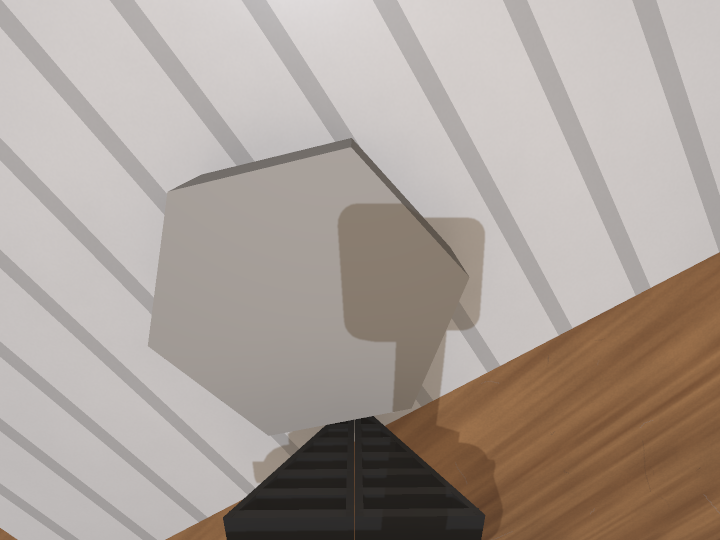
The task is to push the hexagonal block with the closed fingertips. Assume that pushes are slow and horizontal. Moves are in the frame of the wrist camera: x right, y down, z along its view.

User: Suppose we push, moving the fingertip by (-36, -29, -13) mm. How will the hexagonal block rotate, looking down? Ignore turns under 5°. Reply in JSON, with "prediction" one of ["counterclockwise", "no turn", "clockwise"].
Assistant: {"prediction": "clockwise"}

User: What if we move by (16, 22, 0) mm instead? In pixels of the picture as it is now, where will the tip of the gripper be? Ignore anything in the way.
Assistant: (400, 492)

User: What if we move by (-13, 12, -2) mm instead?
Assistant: (315, 465)
